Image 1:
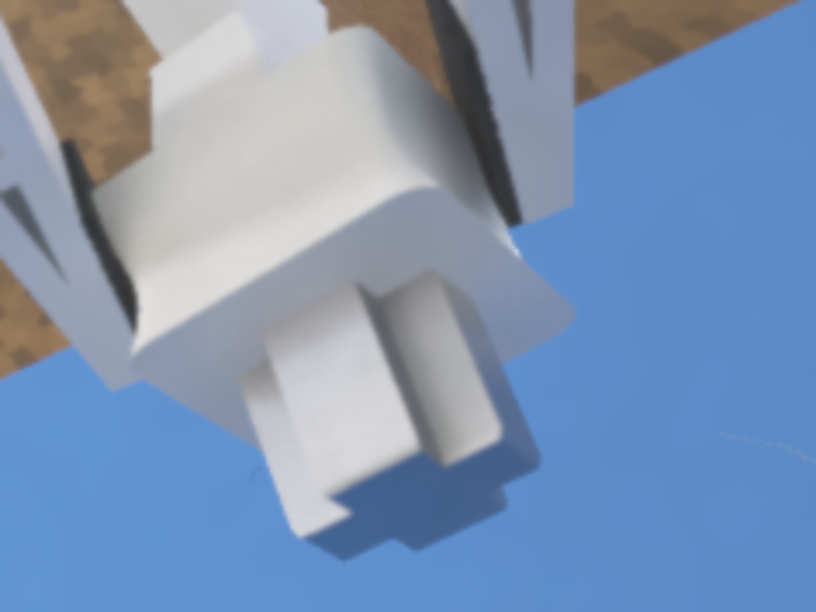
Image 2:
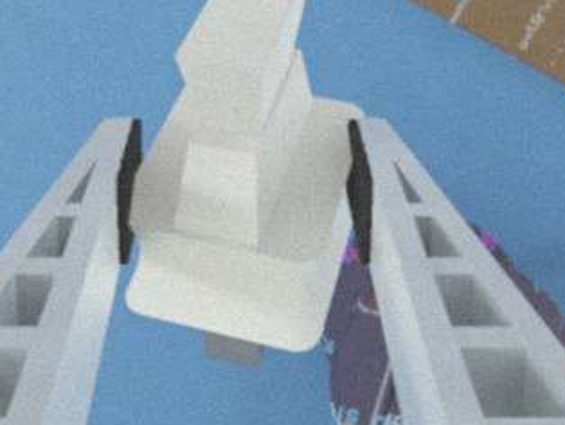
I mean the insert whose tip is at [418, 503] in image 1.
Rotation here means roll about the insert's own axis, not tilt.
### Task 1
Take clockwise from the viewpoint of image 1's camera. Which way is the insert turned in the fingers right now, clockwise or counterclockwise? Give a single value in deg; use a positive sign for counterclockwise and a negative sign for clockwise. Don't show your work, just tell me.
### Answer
16.5
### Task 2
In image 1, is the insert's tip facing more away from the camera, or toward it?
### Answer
Toward
